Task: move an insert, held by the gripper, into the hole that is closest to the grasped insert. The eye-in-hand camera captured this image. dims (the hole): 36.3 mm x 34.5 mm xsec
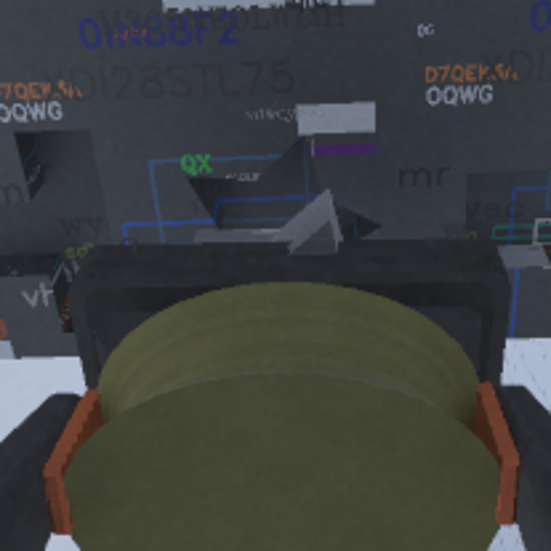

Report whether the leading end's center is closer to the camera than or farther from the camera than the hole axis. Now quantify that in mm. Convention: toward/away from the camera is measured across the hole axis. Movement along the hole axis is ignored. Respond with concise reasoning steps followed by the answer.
Leading end at x=296, y=284, hole at x=278, y=230
Gap along the axis ≈ 27.8 mm
Pushed straight in, it lands at x=299, y=206
Its miss has a component of 25.9 px closer to the camera
Scale that way ≈ 5.01 px/mm
Offset = 25.9 / 5.01 = 5.2 mm
So: 5.2 mm closer
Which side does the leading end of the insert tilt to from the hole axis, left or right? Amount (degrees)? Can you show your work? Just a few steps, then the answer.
Leading end at x=296, y=284
30 mm back along its center line: x=290, y=405
If it were straight, that would be at x=290, y=405
The difference has a component of 0.0 px right
At about 8.03 px/mm, that's 0.0 / 8.03 = 0.0 mm
Its tail end leans asin(0.0 / 30) = 0° that way
So: 0°
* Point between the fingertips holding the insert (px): x=289, y=413
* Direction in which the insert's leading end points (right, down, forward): [-0.02, -0.55, 0.84]
